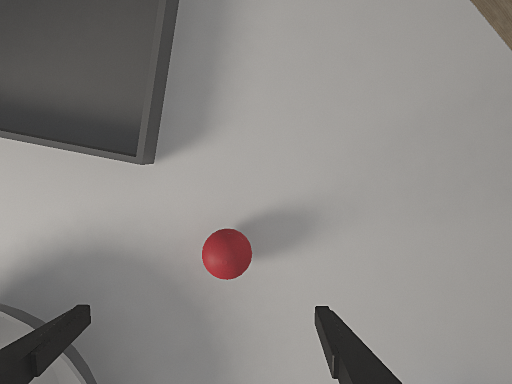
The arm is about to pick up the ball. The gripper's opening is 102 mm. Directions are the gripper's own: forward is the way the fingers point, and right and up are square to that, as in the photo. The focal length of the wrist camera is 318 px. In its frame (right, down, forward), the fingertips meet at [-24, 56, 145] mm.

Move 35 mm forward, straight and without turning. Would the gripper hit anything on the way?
No.

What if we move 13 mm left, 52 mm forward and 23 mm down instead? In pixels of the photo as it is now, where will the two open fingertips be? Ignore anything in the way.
[116, 306] and [278, 306]

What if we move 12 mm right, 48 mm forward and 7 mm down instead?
[152, 284] and [319, 284]

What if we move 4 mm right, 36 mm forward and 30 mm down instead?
[133, 331] and [309, 332]
